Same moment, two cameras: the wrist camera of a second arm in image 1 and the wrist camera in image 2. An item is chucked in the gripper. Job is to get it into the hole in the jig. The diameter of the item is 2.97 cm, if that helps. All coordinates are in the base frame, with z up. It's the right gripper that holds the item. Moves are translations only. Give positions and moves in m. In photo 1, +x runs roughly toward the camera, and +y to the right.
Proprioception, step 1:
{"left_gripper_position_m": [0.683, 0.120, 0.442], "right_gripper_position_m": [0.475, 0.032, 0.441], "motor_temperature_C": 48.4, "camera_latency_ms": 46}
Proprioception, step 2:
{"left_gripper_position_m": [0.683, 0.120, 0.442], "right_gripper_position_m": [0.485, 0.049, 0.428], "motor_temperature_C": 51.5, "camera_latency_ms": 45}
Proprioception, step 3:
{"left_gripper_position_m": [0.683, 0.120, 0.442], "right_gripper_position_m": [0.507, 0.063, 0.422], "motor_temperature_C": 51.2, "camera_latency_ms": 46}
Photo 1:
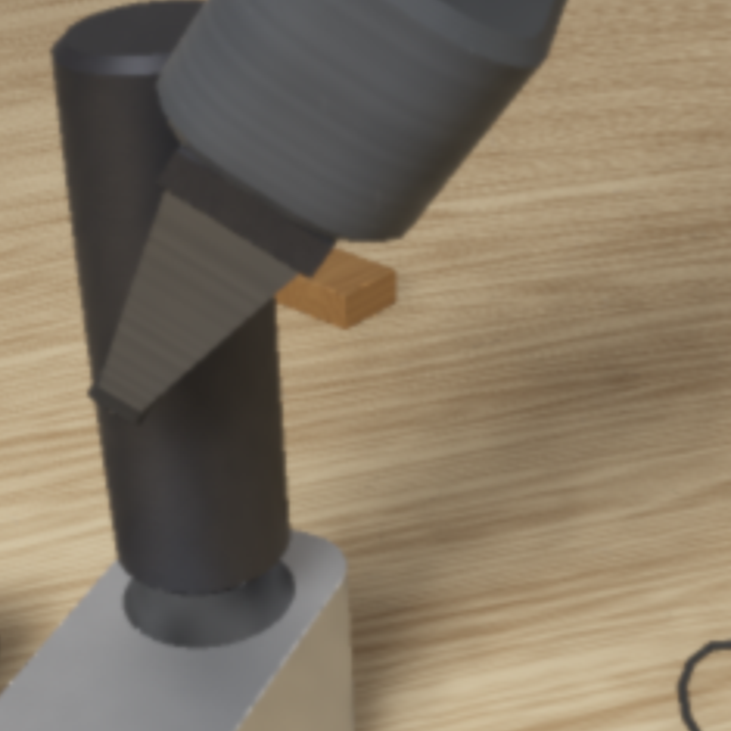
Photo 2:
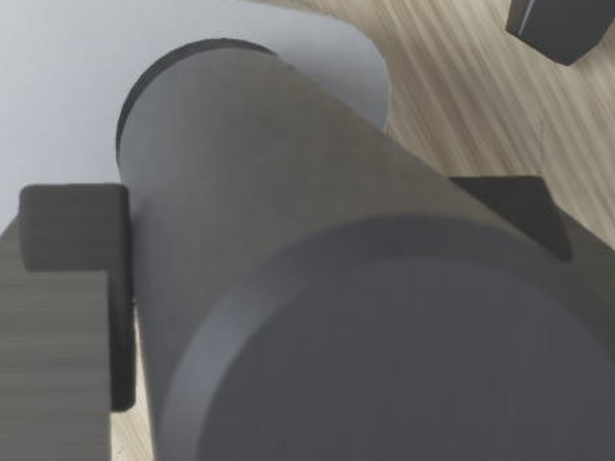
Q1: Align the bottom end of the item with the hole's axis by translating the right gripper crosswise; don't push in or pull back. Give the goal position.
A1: [0.507, 0.063, 0.422]
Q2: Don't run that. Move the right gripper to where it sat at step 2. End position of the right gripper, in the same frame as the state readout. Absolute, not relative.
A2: [0.485, 0.049, 0.428]
